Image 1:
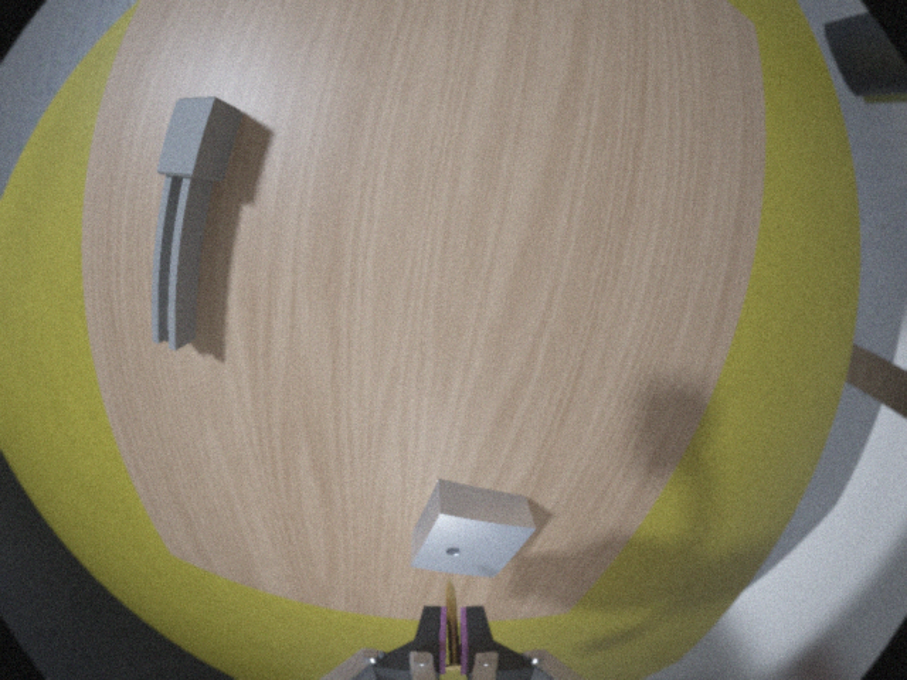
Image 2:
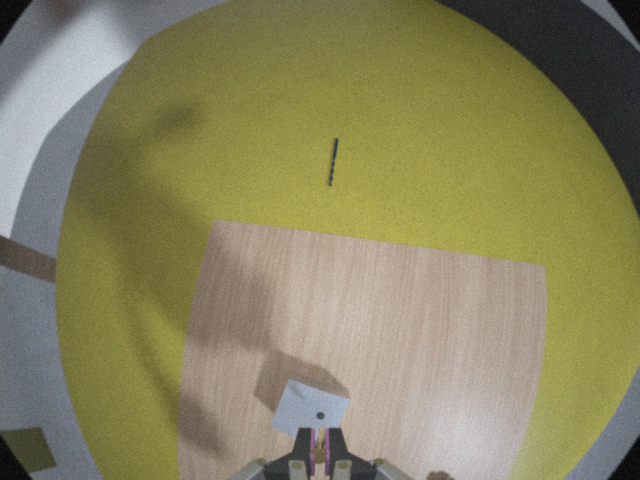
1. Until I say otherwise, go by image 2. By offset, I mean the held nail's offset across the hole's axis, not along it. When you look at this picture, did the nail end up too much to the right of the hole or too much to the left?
right
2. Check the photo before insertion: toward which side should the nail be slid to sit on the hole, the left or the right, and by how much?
The left, 2.5 mm
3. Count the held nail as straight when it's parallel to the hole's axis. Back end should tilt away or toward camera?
away
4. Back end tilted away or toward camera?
toward
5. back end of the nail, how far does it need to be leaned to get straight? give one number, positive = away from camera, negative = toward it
+4°
